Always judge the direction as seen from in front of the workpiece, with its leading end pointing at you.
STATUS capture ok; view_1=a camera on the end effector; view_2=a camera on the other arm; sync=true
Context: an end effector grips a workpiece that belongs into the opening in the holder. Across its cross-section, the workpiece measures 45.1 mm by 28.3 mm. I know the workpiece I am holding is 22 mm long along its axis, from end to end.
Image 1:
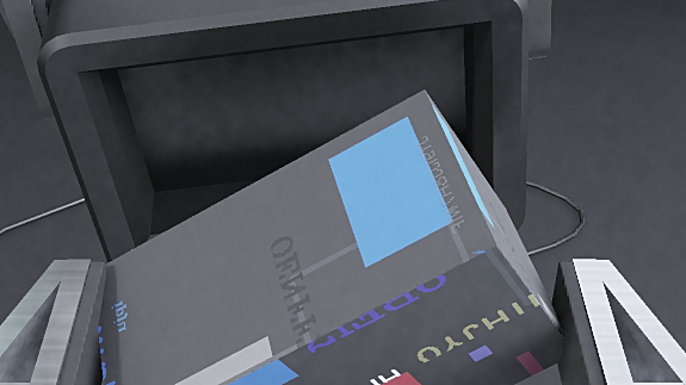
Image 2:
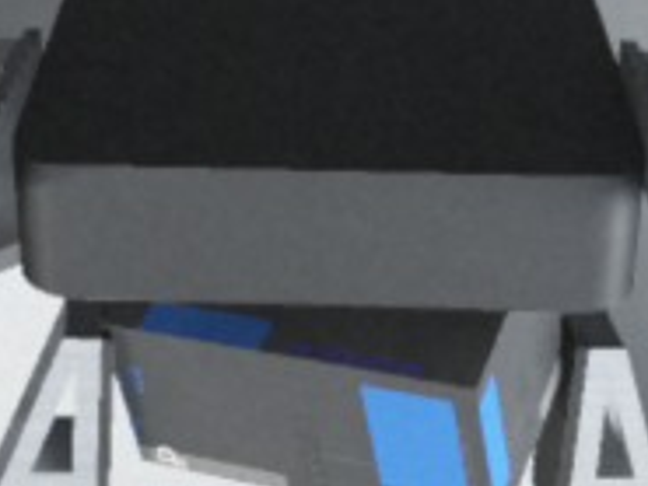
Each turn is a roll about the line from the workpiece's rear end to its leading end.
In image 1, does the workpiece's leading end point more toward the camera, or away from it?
away
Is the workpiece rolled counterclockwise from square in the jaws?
no
